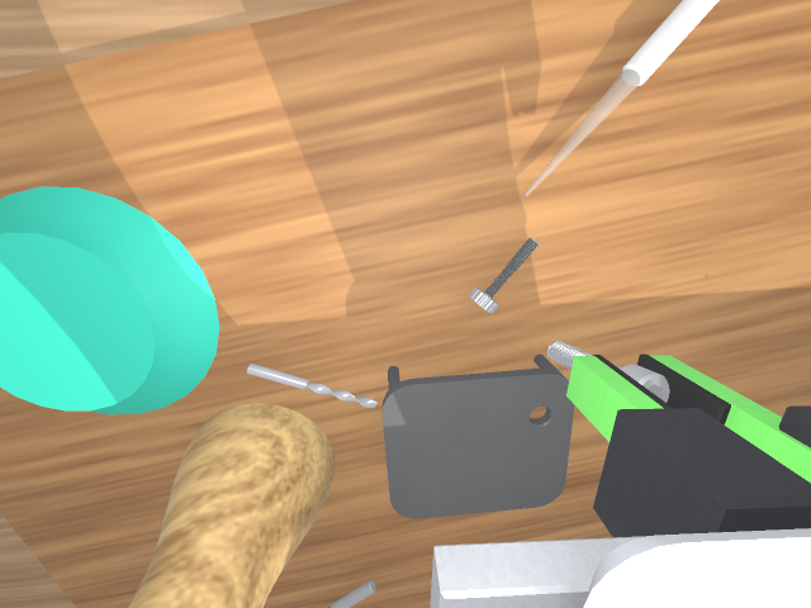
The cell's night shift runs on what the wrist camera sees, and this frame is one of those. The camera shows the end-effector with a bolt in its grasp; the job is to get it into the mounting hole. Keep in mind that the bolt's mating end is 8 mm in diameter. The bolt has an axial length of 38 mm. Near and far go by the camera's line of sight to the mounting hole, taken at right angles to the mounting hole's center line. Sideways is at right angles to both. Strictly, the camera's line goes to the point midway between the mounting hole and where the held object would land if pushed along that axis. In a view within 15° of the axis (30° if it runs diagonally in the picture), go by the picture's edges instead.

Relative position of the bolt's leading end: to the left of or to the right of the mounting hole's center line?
right
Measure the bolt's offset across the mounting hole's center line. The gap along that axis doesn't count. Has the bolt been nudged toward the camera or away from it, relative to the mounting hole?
Toward it
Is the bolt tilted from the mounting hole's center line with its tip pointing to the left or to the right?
left
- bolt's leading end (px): (556, 350)
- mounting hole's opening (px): (540, 416)
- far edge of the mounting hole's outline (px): (546, 423)
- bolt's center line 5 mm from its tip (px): (565, 355)
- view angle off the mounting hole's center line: 44°
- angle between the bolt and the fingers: 12°
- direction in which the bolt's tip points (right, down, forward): [-0.22, -0.18, 0.96]
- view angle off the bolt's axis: 42°
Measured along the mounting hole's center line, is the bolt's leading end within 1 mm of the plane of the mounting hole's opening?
yes
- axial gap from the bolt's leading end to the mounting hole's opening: 0.9 mm
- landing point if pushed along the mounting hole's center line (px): (555, 349)
